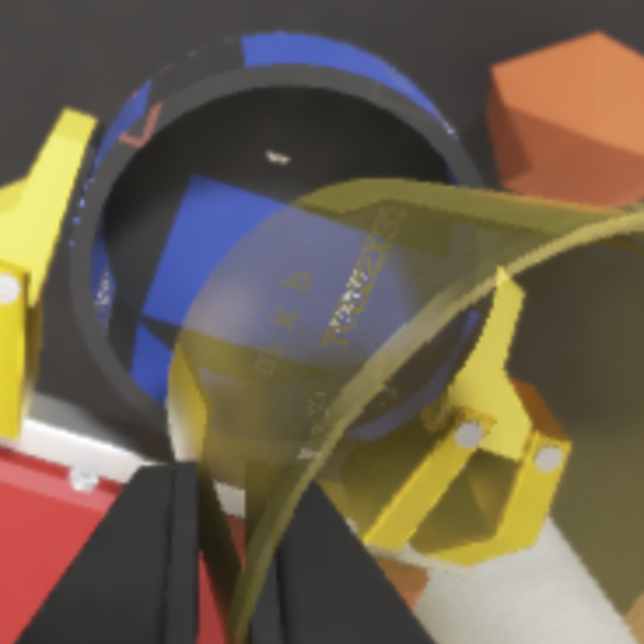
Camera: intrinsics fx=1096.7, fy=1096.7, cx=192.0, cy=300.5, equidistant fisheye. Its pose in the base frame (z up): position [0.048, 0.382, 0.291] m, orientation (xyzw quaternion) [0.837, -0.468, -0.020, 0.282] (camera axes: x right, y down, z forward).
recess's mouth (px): (286, 276)
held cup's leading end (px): (353, 368)
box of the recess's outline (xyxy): [91, 85, 478, 442]
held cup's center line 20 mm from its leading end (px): (435, 441)
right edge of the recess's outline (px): (476, 238)
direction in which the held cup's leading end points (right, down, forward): [-0.35, -0.37, 0.86]
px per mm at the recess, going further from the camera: 6.5
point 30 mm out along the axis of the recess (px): (301, 379)
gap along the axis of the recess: 19 mm
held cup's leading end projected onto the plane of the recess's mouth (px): (338, 305)
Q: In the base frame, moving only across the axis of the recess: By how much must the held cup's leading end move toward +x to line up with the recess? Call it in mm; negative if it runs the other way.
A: -1
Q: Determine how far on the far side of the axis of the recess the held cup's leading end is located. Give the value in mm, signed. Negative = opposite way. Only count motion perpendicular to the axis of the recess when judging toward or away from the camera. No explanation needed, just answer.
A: 6
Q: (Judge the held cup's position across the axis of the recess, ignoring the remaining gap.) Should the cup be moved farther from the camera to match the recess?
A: No
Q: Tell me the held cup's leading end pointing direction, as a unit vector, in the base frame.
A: [-0.17, 0.04, -0.98]
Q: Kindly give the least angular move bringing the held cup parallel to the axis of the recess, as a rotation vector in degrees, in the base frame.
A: [-17, -13, 2]
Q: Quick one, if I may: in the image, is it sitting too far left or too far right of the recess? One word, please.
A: right
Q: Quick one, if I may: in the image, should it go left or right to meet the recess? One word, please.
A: left
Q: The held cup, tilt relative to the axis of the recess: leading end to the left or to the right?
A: left
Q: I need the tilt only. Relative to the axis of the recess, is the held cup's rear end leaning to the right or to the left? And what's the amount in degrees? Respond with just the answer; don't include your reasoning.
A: 21 degrees right
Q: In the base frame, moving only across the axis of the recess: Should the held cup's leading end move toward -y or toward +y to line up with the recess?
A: +y
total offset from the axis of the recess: 9 mm
